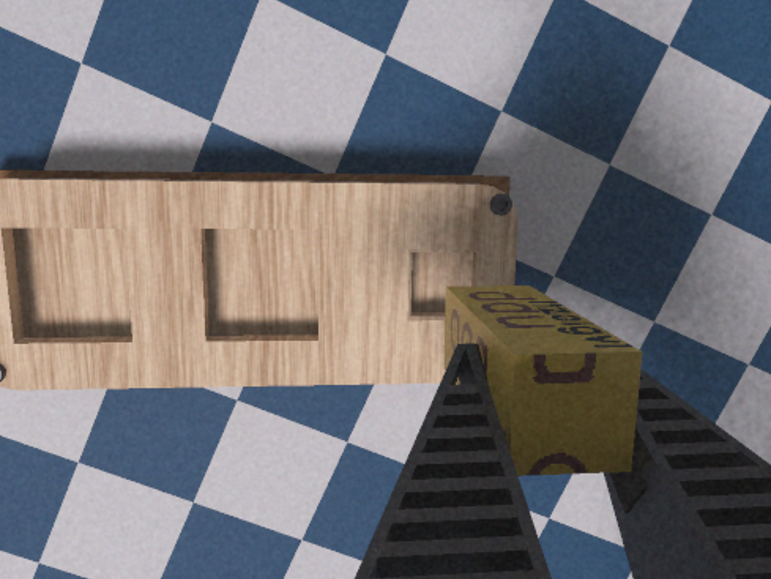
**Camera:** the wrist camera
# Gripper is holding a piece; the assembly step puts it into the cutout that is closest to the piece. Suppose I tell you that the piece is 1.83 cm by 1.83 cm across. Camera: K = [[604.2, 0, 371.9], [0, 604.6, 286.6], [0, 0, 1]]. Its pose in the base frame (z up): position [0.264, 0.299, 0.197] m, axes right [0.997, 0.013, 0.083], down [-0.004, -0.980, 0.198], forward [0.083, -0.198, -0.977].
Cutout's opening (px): x=444, y=285
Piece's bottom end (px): x=485, y=327
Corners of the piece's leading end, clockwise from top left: x=445, y=286, x=529, y=285, x=524, y=365, x=443, y=367
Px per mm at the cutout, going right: 3.4
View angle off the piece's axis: 22 deg
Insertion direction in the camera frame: [-0.08, -0.20, 0.98]
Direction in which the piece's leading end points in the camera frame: [-0.08, -0.20, 0.98]
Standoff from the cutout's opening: 42.7 mm
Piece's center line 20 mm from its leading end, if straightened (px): x=514, y=355
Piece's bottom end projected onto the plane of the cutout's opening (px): x=446, y=288
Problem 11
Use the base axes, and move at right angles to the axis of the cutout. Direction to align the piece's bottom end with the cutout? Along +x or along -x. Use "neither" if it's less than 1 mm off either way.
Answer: neither
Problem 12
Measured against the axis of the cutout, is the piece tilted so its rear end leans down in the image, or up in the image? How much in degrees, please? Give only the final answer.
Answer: 0 deg
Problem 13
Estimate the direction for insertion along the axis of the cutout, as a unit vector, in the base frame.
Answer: [0.00, 0.00, -1.00]
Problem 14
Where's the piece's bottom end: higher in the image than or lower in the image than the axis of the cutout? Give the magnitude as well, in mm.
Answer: 0.7 mm lower
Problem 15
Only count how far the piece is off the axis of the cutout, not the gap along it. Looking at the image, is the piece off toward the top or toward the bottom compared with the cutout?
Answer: It's off toward the bottom of the image.
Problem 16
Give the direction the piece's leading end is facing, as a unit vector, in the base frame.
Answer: [0.00, 0.00, -1.00]
